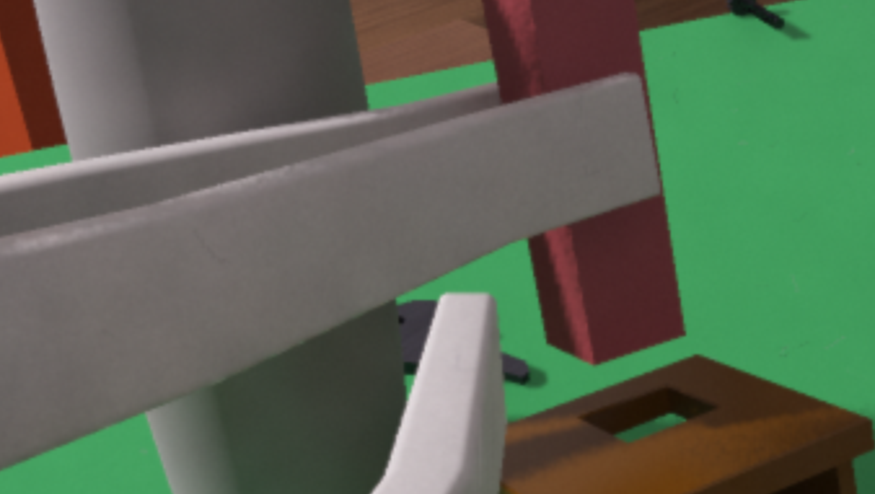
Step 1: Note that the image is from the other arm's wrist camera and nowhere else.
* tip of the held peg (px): (615, 339)
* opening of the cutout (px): (648, 411)
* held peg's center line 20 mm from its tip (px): (593, 214)
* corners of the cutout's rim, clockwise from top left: (579, 416), (666, 384), (719, 406), (629, 441)
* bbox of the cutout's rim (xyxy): [579, 384, 719, 441]
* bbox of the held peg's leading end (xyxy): [546, 315, 685, 366]
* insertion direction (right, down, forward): [0.17, 0.92, 0.36]
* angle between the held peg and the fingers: 91 degrees
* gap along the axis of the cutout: 13 mm
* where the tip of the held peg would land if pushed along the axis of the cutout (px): (631, 419)
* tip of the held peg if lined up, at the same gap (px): (633, 332)
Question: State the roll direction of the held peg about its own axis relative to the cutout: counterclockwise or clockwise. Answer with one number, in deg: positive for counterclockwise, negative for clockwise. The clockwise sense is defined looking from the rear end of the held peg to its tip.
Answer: 0
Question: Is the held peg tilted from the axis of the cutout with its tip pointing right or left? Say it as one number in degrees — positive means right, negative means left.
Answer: -1
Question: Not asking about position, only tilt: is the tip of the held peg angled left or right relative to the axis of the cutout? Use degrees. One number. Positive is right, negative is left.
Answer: -1
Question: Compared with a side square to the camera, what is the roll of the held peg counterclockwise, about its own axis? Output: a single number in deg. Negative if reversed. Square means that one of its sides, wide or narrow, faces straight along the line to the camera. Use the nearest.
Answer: 26
